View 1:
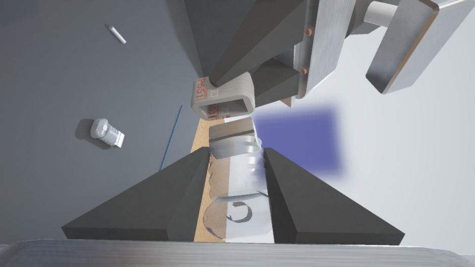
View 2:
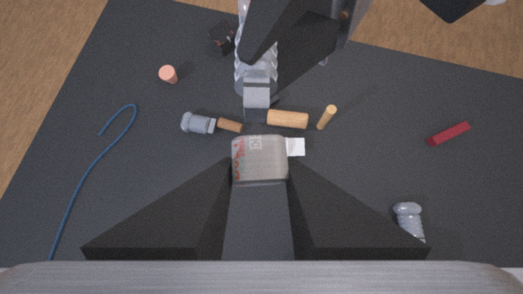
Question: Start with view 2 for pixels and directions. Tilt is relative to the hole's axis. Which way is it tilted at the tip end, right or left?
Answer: left

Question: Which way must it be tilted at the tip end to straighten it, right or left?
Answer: right

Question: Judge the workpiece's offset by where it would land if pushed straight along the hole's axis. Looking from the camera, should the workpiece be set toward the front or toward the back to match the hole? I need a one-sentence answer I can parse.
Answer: It should be set toward the back.

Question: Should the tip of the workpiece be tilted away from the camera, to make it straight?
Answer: No

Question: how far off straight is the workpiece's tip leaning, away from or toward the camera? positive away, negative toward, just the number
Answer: +6°

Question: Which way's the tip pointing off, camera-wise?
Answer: Away from the camera.
